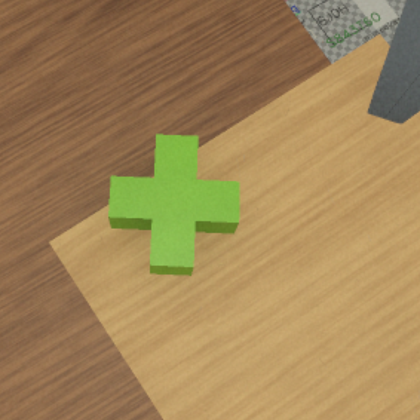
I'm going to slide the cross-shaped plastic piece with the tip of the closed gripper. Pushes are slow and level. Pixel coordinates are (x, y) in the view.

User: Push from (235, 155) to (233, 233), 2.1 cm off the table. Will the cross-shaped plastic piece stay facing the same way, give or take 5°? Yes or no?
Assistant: No
